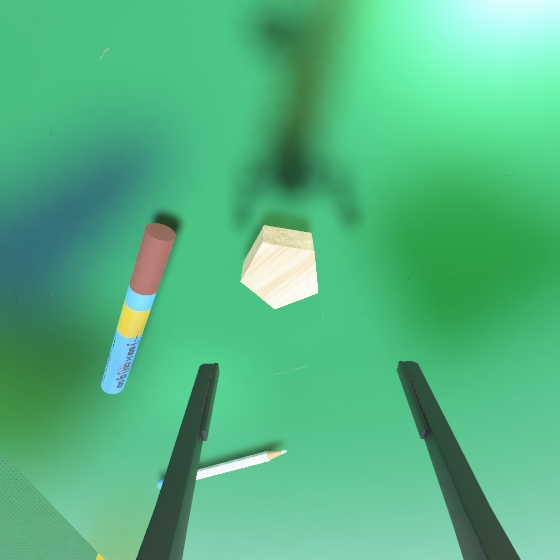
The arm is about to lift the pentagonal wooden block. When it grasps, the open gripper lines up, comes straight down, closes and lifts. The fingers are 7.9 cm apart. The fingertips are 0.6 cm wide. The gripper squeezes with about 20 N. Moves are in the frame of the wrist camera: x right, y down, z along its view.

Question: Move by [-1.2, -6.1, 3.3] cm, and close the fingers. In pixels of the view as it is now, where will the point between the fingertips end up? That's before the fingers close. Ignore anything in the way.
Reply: [281, 237]

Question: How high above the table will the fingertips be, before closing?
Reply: 1.0 cm

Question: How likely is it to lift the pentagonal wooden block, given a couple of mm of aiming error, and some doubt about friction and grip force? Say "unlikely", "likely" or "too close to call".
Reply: too close to call
